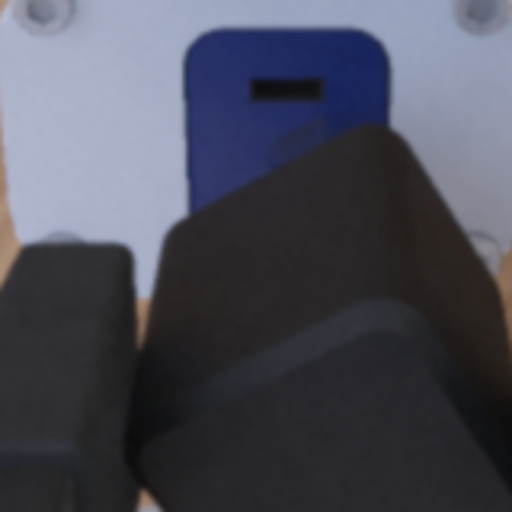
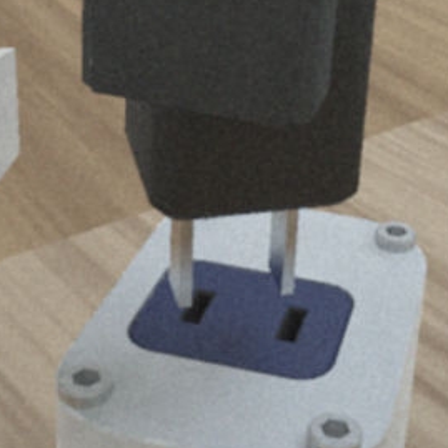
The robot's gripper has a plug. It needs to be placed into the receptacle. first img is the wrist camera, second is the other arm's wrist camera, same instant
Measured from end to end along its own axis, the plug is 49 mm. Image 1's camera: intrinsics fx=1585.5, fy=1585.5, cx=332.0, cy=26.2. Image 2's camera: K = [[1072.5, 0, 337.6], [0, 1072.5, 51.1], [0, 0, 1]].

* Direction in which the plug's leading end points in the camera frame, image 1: [0.00, -0.37, 0.93]
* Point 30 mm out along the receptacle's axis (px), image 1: (279, 296)
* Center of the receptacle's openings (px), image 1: (287, 145)
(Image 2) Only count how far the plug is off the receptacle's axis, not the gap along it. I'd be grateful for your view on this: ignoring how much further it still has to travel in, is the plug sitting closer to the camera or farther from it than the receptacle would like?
closer
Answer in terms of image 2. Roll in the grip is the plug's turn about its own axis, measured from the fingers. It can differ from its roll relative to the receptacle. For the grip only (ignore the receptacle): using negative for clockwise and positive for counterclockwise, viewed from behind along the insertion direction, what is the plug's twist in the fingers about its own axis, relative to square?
30.4°
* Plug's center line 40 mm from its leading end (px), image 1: (332, 420)
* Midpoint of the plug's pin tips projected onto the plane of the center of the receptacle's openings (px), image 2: (228, 334)
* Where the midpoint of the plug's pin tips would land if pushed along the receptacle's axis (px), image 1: (332, 152)
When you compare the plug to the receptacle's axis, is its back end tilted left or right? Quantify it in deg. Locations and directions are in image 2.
0.0 deg
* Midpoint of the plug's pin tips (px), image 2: (230, 288)
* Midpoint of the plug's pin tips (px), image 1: (332, 182)
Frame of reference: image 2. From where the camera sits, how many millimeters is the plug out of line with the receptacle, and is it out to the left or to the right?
1.9 mm, to the left
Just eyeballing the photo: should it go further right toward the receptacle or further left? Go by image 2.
It should go further right.
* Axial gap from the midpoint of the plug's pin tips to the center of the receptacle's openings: 6.9 mm
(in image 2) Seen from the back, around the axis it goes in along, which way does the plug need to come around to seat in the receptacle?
Clockwise
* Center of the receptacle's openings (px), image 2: (244, 315)
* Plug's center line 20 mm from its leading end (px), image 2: (237, 143)
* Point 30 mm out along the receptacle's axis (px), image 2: (256, 104)
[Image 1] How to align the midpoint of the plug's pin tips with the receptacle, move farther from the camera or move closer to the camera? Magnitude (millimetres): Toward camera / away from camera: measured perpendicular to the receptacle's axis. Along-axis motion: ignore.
Closer, 0.6 mm
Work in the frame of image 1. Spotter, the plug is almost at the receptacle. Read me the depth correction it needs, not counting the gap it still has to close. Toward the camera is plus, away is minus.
+0.6 mm
